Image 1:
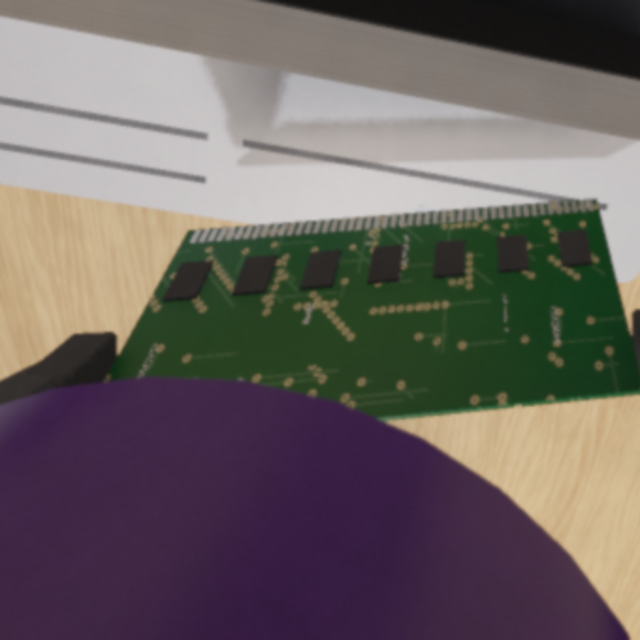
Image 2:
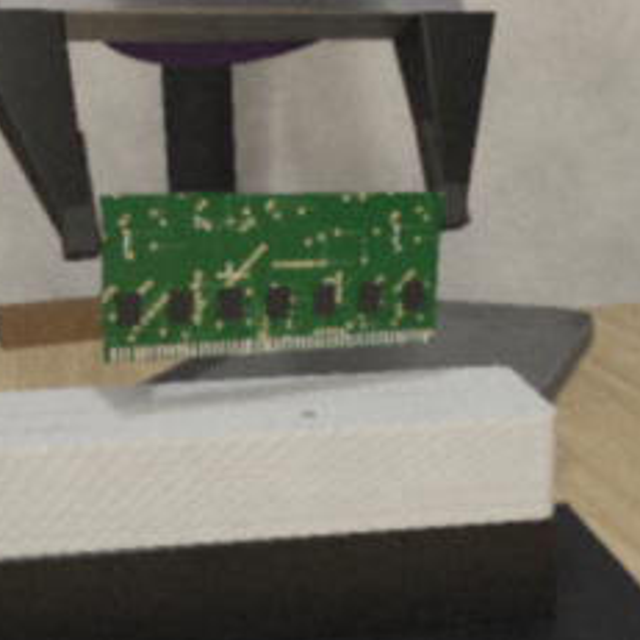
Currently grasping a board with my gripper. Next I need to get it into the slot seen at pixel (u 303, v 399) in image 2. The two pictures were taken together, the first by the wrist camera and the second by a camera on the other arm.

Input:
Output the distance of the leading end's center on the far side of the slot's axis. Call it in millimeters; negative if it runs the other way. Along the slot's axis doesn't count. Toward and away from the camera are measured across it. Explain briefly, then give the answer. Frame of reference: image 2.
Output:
Image 2: leading end at [277, 351], slot at [303, 399]
Image 1: leading end at [397, 215], slot at [432, 176]
Let g be the gap along the axis, d the offset away from image 2's camera, and s the offset to the right in image 2
s ≈ -6.8 mm
In image 2 it looks 13.6 mm out along the axis: 0.96 g + 0.28 d = 13.6
In image 1 it looks 9.7 mm out along the axis: 0.7 g - 0.71 d + 0.12 s = 9.7
Solving: g = 14.4 mm, d = -0.7 mm
Answer: -0.7
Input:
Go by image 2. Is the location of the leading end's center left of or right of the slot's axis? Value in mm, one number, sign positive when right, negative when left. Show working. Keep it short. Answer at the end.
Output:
Leading end at [277, 351], slot at [303, 399]
Gap along the axis ≈ 14.4 mm
Pushed straight in, it lands at [278, 400]
Its miss has a component of 24.1 px left
Scale that way ≈ 3.52 px/mm
Offset = 24.1 / 3.52 = 6.8 mm
Answer: -6.8
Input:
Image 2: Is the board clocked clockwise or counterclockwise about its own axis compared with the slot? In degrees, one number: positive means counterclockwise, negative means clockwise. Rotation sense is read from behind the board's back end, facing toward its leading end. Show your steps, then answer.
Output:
Across its leading end, its midline runs from [112, 362] to [424, 341]
Matched to the slot, that would run from [107, 350] to [440, 352]
So it's rolled about 16° counterclockwise
Answer: 16
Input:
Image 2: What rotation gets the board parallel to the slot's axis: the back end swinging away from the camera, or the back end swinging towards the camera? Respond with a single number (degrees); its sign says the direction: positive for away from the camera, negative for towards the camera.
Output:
0
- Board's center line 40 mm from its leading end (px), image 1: [369, 395]
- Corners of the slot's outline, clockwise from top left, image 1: [249, 140], [603, 203], [600, 210], [249, 148]
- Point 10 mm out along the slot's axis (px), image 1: [428, 205]
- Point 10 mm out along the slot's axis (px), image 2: [302, 365]
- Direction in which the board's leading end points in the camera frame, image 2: [-0.04, 0.96, 0.26]
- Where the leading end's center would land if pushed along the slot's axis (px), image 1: [407, 172]
